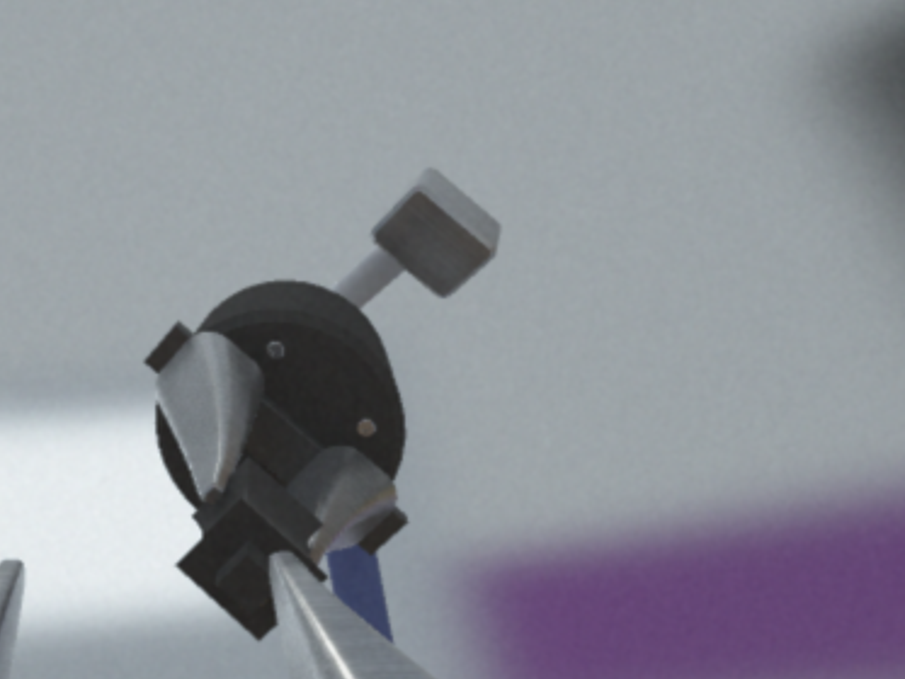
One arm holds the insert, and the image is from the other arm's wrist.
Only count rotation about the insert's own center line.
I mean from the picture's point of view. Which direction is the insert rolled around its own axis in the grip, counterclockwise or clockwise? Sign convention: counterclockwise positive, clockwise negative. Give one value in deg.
-1
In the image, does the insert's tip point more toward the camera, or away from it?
toward
